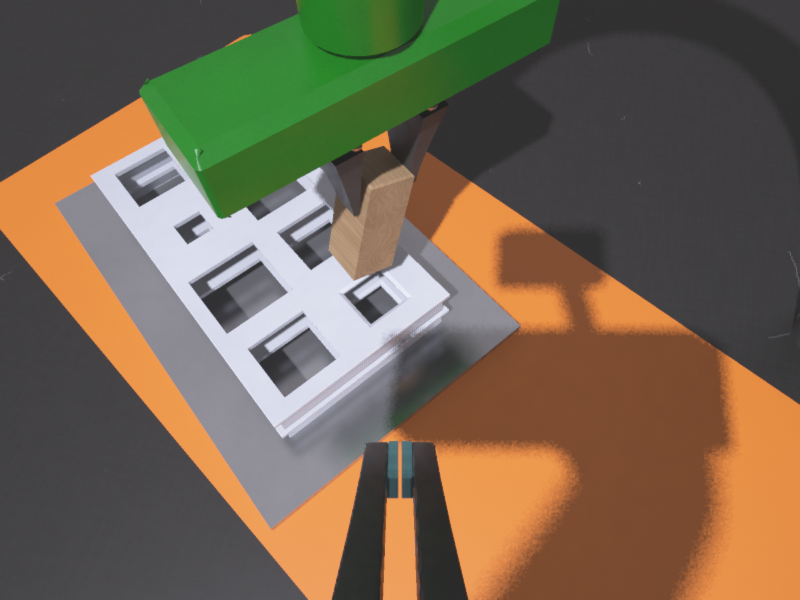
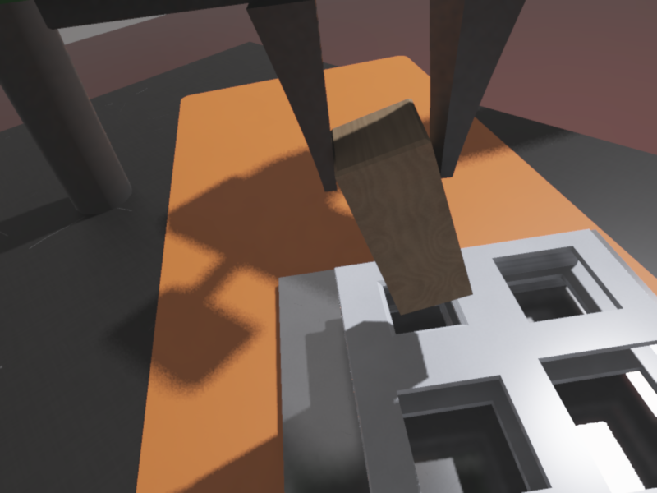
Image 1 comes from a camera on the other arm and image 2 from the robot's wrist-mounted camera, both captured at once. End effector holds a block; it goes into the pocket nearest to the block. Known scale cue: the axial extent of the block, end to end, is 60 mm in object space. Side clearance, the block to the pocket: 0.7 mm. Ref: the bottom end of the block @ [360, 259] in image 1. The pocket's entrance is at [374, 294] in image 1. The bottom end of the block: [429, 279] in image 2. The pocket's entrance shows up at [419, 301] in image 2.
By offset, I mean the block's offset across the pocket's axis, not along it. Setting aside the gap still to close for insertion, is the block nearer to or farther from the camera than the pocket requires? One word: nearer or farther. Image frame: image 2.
nearer
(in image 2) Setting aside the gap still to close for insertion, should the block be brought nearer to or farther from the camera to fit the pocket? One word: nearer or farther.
farther
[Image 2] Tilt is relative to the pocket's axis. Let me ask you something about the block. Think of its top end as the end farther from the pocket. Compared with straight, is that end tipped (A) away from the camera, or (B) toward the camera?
B
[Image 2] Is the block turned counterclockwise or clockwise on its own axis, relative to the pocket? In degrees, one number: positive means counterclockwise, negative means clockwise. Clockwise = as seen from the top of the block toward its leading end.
-4
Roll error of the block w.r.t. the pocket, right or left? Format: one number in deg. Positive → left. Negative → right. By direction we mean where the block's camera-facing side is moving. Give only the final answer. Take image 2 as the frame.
4
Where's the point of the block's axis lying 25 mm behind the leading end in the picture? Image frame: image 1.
[366, 223]
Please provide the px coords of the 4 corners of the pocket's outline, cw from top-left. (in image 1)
[342, 292], [378, 267], [407, 296], [370, 323]
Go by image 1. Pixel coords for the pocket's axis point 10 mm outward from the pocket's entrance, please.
[373, 284]
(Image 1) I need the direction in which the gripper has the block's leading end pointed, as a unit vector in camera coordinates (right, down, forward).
[-0.18, 0.63, 0.75]
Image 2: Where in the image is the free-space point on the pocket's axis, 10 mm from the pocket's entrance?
[420, 284]
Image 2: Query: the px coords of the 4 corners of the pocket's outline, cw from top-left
[382, 283], [441, 274], [461, 321], [395, 332]
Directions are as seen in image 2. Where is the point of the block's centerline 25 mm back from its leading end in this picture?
[410, 229]
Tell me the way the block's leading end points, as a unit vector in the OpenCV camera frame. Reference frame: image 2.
[0.38, 0.67, 0.64]
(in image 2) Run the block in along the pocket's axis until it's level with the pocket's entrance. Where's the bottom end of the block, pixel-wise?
[426, 321]
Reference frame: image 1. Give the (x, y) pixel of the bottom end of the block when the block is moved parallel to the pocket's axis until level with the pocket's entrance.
[364, 282]
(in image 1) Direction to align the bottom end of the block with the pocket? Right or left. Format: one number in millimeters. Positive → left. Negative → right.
-5
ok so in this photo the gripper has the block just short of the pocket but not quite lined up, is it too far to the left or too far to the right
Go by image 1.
too far to the left
